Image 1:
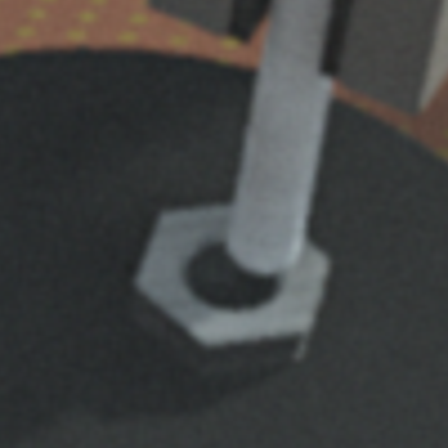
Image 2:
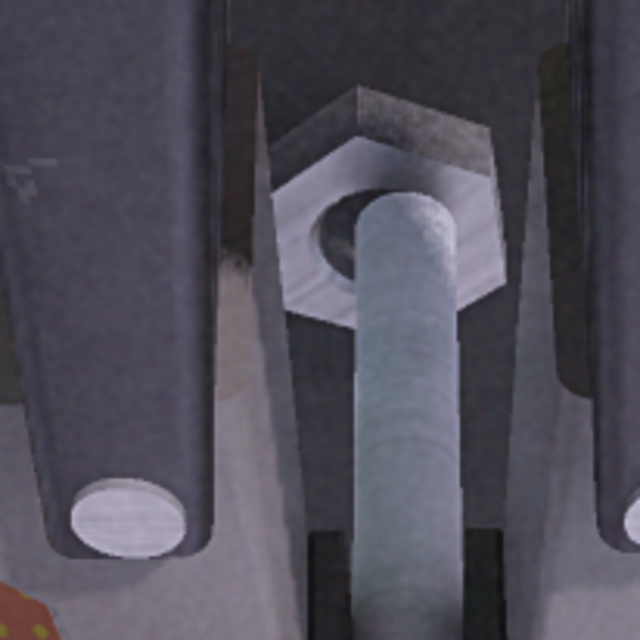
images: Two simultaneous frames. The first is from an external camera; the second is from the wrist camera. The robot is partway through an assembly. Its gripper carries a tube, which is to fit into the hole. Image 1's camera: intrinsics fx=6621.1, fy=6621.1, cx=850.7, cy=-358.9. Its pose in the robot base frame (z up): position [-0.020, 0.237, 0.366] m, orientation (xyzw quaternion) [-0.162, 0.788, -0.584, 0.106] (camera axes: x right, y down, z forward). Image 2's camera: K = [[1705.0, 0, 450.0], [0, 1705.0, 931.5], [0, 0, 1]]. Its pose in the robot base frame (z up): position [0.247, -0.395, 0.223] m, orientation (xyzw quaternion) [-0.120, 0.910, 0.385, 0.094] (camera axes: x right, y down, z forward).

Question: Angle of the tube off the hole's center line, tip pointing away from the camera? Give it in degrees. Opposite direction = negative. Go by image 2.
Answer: 0
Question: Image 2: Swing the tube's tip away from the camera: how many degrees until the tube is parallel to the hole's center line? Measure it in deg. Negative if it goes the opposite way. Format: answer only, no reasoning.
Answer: 0
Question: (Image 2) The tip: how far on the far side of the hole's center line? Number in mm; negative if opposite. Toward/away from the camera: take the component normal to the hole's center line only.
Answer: -3
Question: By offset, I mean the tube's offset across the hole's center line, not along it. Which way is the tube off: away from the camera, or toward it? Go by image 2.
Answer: toward
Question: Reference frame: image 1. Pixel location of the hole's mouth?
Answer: [232, 272]
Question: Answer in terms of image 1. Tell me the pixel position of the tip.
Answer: [263, 245]
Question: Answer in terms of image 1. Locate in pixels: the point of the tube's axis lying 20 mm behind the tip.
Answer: [288, 116]
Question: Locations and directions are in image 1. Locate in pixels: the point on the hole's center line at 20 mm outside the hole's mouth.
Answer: [257, 143]
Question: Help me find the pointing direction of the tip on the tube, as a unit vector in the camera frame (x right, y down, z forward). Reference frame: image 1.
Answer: [-0.18, 0.72, 0.67]
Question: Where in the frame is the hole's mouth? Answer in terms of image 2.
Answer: [381, 246]
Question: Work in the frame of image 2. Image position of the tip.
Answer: [405, 231]
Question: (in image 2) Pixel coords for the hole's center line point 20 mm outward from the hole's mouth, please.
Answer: [382, 454]
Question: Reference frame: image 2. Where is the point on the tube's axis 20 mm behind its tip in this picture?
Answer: [406, 445]
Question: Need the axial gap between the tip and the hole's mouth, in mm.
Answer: 2
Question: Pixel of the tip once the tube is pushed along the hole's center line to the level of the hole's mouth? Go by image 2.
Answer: [405, 212]
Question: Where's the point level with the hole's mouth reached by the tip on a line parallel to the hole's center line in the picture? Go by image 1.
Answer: [261, 257]
